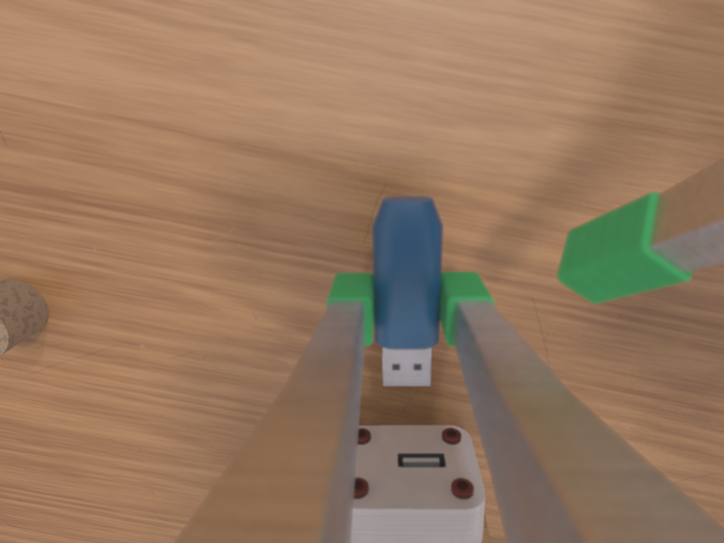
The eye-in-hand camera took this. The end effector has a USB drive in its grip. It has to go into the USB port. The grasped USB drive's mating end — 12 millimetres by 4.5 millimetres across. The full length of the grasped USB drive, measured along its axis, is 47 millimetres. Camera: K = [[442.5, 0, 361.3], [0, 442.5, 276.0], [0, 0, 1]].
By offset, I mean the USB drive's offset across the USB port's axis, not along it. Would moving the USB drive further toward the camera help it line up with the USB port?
Yes
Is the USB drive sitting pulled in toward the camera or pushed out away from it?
Pushed out away from the camera, 3.2 mm.
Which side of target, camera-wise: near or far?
Far.
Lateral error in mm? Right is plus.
-3.8 mm
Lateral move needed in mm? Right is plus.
3.8 mm
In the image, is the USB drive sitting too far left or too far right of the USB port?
Left
